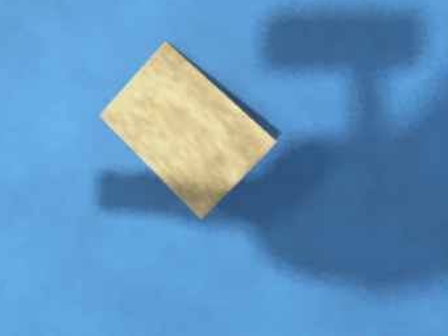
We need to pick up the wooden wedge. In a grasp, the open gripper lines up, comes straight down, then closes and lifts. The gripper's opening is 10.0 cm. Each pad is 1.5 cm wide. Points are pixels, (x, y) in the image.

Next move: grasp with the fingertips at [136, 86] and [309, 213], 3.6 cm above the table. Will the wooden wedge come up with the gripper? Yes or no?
No
